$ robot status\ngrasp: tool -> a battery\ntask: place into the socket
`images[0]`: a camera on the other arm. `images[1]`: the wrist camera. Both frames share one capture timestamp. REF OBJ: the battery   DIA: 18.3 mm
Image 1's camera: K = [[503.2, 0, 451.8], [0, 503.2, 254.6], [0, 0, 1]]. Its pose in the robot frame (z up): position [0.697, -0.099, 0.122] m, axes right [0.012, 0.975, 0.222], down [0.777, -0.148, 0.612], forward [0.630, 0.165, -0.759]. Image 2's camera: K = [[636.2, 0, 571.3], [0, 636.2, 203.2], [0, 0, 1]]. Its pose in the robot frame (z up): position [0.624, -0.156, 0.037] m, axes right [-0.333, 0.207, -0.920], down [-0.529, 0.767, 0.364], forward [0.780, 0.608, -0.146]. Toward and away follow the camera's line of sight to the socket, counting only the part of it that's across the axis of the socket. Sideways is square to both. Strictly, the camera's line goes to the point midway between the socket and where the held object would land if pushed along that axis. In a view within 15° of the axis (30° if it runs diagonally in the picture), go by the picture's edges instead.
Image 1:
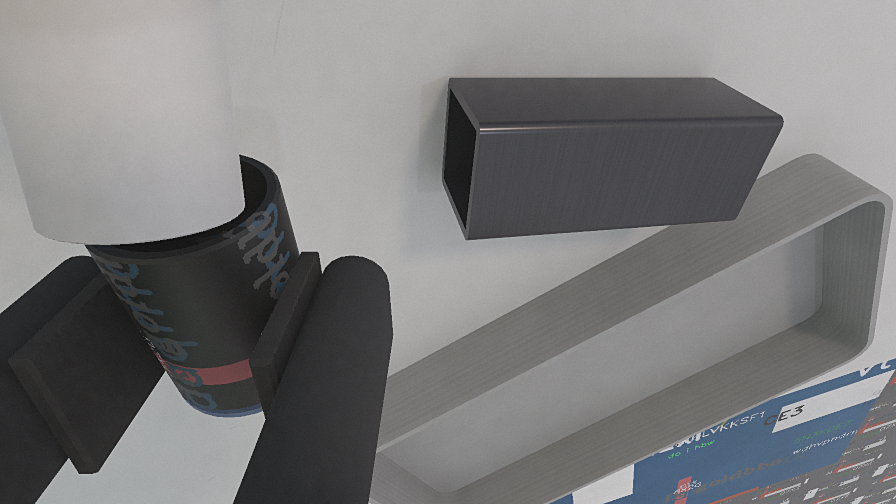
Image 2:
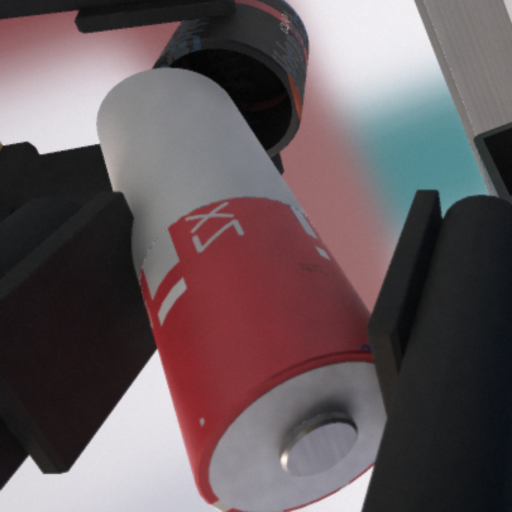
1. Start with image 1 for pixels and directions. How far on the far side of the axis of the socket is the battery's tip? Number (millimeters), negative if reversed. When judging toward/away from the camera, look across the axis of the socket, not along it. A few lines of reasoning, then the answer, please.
Image 1: tip at (148, 215), socket at (183, 198)
Image 2: tip at (171, 124), socket at (226, 106)
Let g be the gap along the axis, d the offset away from image 1's camera, and s the offset to the right in image 1
s ≈ -3.8 mm
In image 1 it looks -0.5 mm out along the axis: 0.86 g + 0.51 d + 0.02 s = -0.5
In image 2 it looks 5.2 mm out along the axis: 0.45 g - 0.81 d + 0.38 s = 5.2
Solving: g = 3.3 mm, d = -6.4 mm
Answer: -6.4
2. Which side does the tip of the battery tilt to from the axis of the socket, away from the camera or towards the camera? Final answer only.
Towards
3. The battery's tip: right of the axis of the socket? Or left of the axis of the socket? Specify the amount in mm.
3.8 mm left
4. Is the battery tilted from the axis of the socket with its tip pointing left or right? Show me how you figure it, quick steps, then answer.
Tip at (148, 215)
10 mm back along its center line: (128, 113)
If it were straight, that would be at (103, 124)
The difference has a component of 28.2 px right
At about 12.45 px/mm, that's 28.2 / 12.45 = 2.3 mm
Its back end leans asin(2.3 / 10) = 13° that way, so its tip points left
Answer: Left
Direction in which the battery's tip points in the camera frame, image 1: [-0.04, 0.93, 0.38]
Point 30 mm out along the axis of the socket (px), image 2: (191, 213)
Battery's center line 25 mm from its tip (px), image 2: (209, 207)
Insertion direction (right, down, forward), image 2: [-0.28, -0.55, 0.79]
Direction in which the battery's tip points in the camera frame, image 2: [-0.59, -0.49, 0.64]
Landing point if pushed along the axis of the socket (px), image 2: (175, 115)
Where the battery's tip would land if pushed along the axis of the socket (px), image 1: (161, 239)
